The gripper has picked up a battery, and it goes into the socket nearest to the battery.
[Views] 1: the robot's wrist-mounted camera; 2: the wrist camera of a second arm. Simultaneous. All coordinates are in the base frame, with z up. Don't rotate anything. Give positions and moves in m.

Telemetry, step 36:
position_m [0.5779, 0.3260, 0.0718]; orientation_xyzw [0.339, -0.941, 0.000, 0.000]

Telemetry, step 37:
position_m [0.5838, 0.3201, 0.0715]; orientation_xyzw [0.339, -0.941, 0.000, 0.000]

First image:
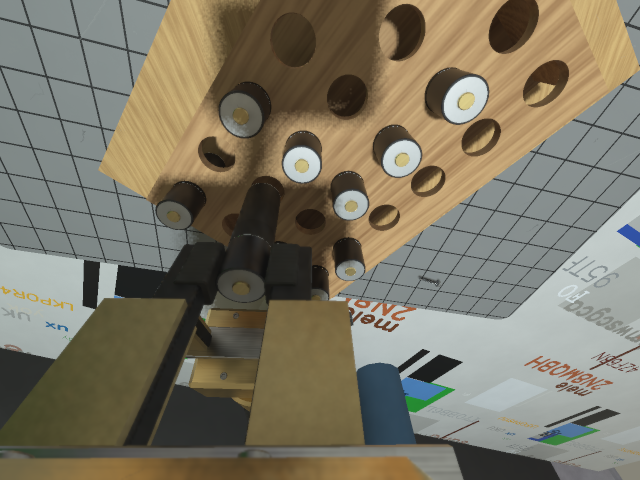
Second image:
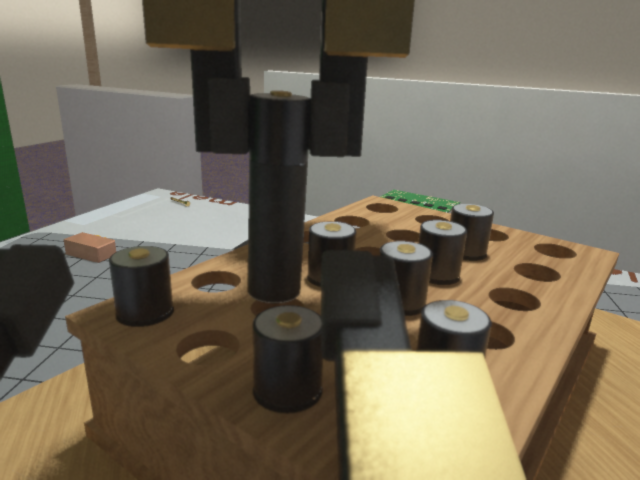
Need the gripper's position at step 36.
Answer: [0.5779, 0.3260, 0.0718]
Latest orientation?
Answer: [0.339, -0.941, 0.000, 0.000]
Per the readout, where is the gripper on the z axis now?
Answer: 0.0715 m
